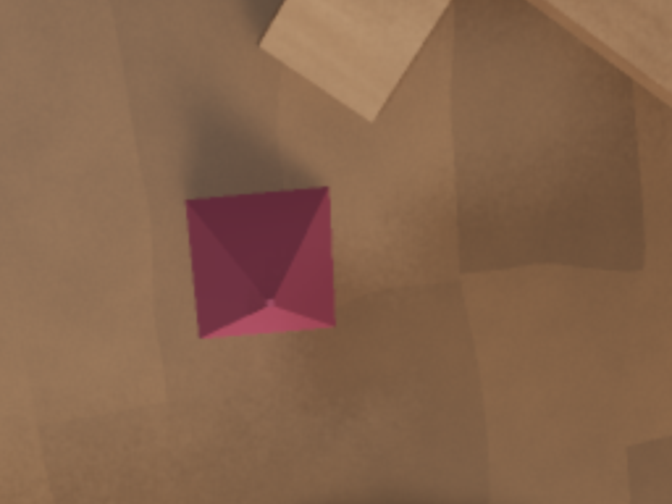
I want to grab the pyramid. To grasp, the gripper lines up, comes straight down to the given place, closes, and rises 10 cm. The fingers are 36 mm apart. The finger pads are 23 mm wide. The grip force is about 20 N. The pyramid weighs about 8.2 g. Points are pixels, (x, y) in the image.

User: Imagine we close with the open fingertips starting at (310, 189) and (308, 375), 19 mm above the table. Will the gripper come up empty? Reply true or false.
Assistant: false
